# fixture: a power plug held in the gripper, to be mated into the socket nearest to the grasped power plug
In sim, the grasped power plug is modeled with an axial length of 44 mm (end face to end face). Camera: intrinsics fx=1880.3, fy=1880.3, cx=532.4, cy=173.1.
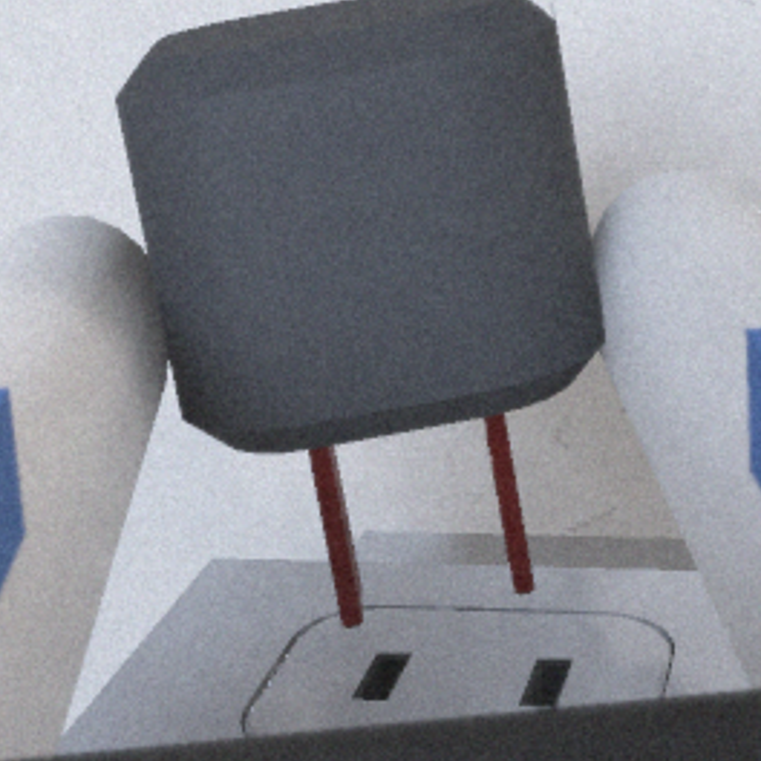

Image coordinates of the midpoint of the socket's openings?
(463, 679)

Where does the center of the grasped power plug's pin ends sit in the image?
(437, 595)

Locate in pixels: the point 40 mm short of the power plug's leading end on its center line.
(340, 67)

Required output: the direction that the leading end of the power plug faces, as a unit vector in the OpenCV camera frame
[0.16, 0.97, 0.19]

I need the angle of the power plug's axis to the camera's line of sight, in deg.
67°

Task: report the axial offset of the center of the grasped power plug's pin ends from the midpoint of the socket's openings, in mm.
7 mm

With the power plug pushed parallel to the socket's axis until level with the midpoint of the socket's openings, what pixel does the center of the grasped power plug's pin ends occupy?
(443, 686)

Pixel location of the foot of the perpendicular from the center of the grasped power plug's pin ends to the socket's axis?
(457, 588)

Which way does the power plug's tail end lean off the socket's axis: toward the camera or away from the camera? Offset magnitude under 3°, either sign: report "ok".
ok

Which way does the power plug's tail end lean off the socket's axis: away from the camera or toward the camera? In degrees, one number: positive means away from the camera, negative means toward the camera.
1

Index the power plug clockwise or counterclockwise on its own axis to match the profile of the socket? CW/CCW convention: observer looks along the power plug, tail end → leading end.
clockwise

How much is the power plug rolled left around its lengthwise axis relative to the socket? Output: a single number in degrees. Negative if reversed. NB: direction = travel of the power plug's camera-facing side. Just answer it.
-16
